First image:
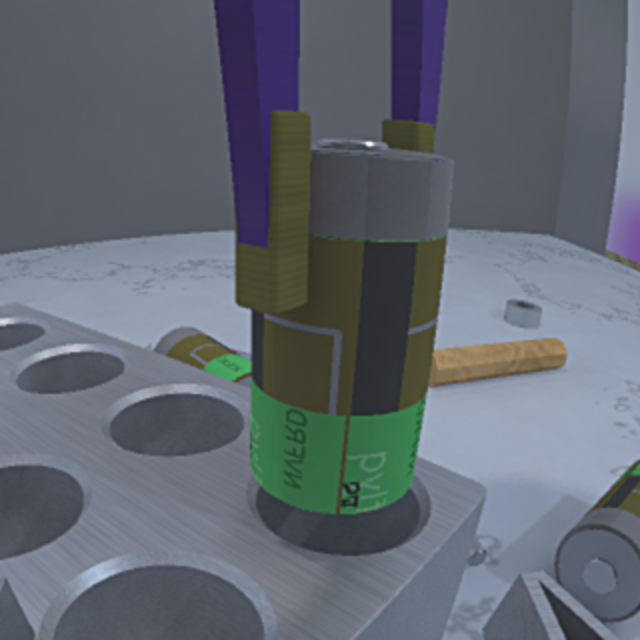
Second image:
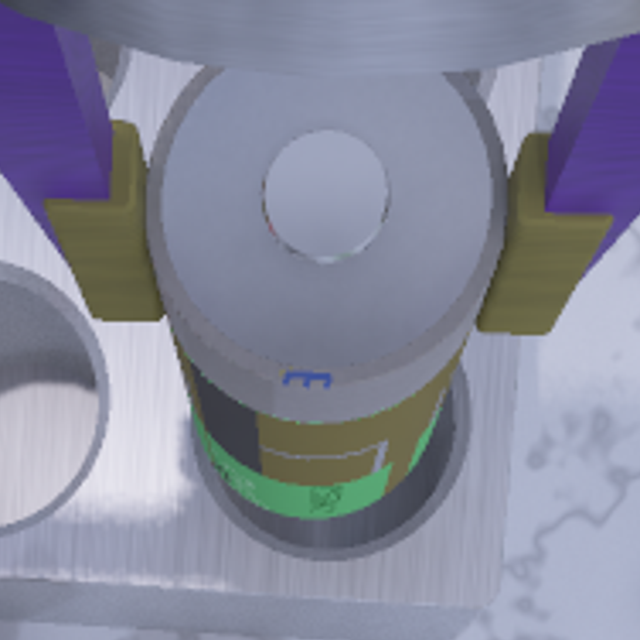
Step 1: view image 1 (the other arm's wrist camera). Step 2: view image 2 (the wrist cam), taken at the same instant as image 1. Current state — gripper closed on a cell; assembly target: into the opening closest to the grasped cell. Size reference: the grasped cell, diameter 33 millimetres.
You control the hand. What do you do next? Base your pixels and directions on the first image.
Move the cell 2 mm to the right and 1 mm away from the viewer. Then guide it straight in.

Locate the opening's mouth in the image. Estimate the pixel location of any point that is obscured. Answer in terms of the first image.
(339, 493)

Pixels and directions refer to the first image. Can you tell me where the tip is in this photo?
(332, 465)

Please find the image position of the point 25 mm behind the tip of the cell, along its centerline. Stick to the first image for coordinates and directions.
(341, 349)

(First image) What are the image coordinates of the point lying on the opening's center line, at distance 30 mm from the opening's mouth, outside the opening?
(352, 361)

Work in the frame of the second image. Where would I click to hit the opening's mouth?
(330, 419)

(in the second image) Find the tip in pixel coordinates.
(314, 394)

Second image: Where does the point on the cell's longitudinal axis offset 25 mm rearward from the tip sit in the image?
(318, 333)

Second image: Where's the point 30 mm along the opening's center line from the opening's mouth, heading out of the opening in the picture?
(337, 351)

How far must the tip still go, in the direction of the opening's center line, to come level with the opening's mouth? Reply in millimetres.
8 mm

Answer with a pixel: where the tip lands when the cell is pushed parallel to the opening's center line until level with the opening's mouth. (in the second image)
(313, 410)

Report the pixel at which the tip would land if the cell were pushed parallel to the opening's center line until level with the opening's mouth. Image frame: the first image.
(328, 496)
